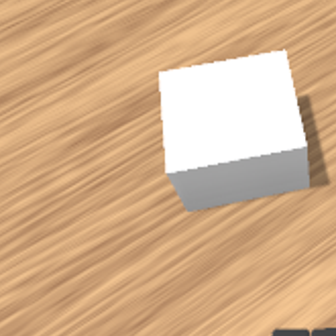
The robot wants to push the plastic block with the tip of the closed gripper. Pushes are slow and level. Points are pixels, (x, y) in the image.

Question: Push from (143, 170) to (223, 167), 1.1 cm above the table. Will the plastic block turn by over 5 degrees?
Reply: Yes
